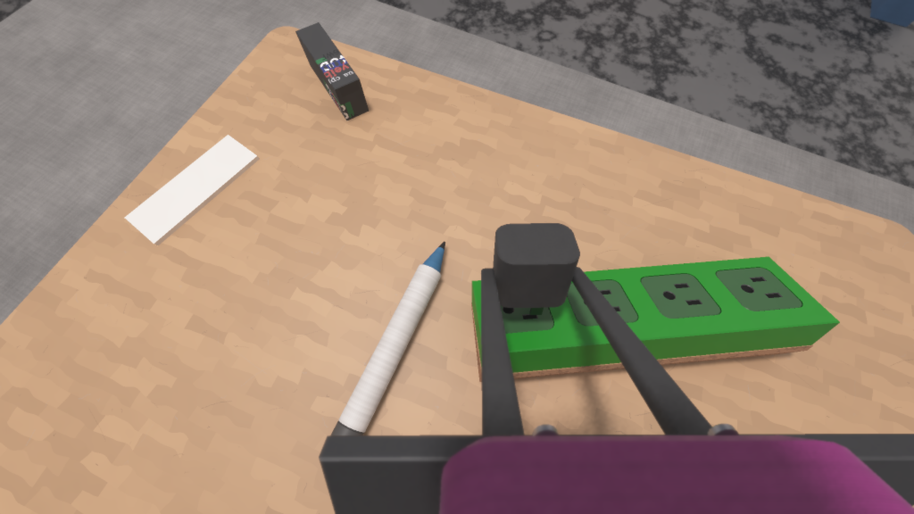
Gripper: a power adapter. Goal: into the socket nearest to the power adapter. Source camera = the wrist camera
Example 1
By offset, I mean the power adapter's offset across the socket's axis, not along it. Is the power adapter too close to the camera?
Yes.

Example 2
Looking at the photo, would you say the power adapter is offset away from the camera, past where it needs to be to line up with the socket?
No

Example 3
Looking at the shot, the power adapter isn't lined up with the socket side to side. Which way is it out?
Right

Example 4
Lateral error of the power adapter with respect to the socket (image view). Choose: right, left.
Right

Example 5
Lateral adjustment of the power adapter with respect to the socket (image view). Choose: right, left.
Left

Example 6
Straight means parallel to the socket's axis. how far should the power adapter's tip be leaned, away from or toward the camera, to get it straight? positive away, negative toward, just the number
-2°

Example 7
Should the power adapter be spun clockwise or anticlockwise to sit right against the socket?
anticlockwise

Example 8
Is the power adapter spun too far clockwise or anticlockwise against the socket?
clockwise
